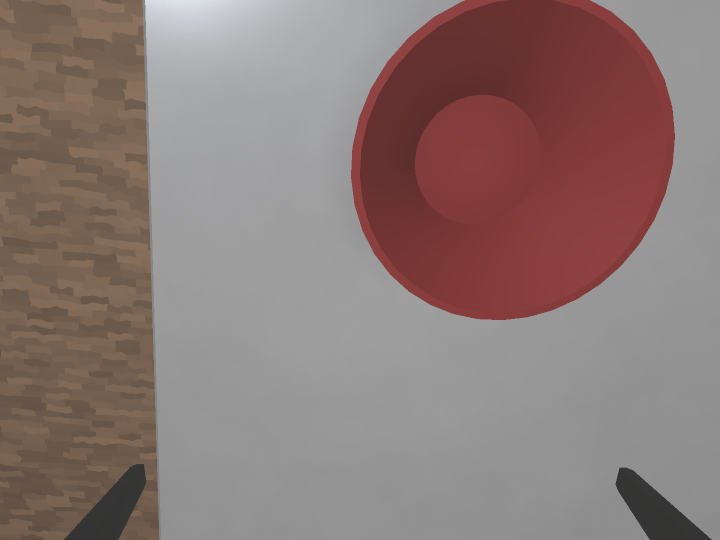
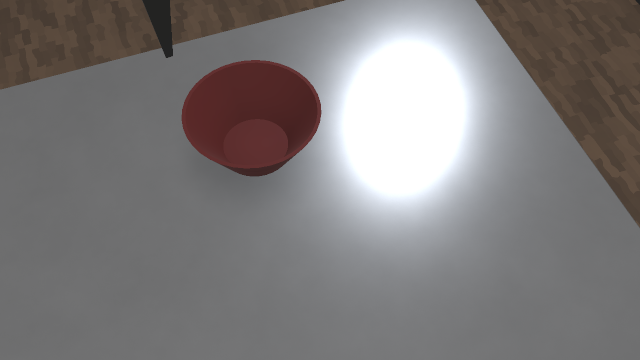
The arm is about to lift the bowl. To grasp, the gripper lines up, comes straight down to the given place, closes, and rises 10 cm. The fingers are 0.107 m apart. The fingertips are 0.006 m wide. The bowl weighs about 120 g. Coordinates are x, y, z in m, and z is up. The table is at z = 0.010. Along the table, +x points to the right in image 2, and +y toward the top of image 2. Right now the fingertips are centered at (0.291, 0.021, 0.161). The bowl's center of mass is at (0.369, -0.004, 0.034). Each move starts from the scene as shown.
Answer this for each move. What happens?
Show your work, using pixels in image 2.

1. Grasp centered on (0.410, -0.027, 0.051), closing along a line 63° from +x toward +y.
Open fingertips: (267, 183) and (324, 100)
Their height above the table: 0.041 m
Way in: clear.
The fingers overlap it by 0.013 m from their tips.
They meet a corner or a slope.
That's too steep for friction to hold.
Answer: It slips out as the fingers close.

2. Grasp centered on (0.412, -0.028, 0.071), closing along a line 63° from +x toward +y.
Open fingertips: (267, 171) and (325, 86)
Their height above the table: 0.061 m
Way in: clear.
Between the pads: nothing. They close 0.006 m short of it.
Answer: The fingers miss it, and close on air.
